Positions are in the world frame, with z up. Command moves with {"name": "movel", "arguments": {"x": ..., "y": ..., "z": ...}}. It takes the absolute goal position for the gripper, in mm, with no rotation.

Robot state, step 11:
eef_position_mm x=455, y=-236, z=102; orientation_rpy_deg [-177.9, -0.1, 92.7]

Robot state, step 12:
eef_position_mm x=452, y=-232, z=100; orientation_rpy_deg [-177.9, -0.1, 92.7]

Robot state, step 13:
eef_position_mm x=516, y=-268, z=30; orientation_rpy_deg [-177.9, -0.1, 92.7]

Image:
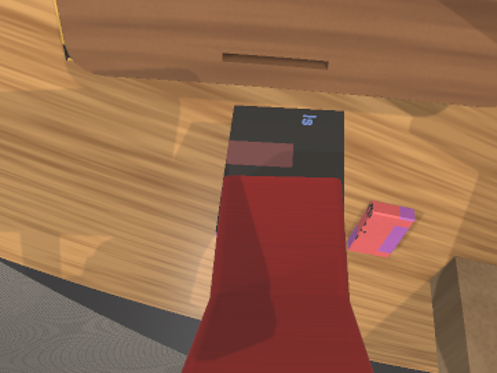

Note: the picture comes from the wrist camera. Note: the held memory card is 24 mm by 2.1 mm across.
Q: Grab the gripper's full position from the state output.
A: x=516, y=-268, z=30
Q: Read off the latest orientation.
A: [-177.9, -0.1, 92.7]
